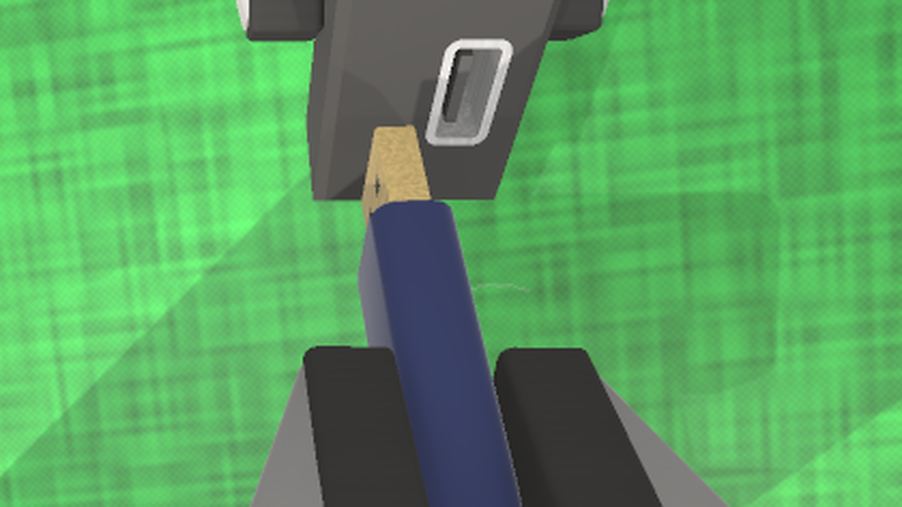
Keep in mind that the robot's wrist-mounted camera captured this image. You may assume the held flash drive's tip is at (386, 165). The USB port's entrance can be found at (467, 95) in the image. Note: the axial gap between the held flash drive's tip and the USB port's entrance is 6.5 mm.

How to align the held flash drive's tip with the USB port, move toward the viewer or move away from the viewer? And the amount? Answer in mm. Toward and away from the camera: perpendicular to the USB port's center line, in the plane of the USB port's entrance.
Toward, 1.5 mm
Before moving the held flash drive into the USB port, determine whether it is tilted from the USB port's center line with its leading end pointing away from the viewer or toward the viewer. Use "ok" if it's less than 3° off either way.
ok
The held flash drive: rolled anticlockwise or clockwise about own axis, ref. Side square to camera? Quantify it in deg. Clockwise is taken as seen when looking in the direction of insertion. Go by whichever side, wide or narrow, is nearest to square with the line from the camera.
Clockwise, 17°
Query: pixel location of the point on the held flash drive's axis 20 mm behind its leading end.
(413, 302)
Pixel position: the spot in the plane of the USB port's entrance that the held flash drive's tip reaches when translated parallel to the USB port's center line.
(381, 126)
